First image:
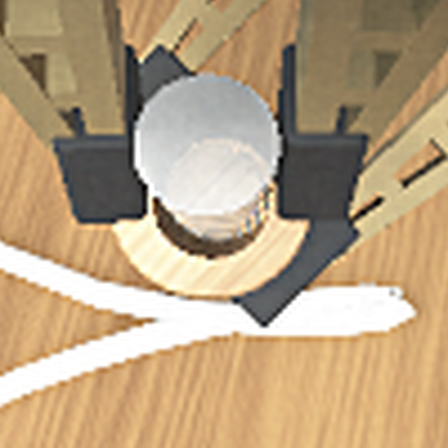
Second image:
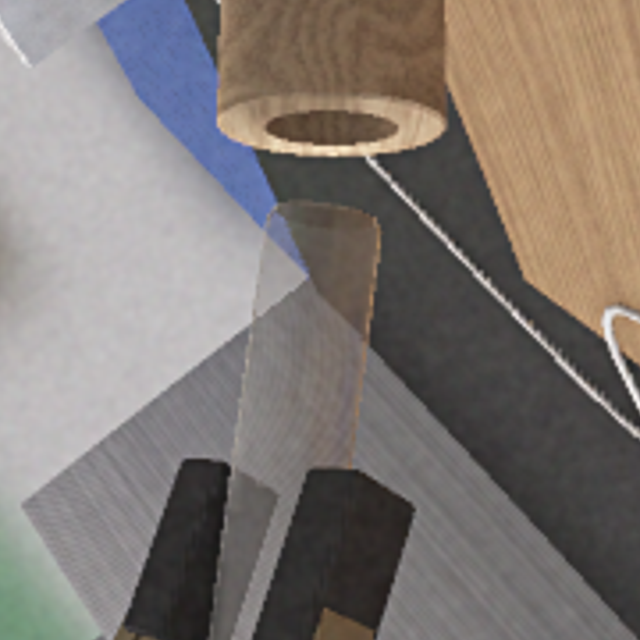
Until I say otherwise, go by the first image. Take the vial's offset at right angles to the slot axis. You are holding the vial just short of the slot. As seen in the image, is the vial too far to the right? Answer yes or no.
Yes

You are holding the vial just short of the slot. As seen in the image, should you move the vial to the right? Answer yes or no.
No

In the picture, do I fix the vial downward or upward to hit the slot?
Fix it downward in the picture.

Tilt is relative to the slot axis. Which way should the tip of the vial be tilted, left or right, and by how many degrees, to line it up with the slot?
Left, 2.6 degrees

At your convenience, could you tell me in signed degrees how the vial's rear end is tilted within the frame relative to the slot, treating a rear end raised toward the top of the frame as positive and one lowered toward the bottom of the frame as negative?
+7.1°
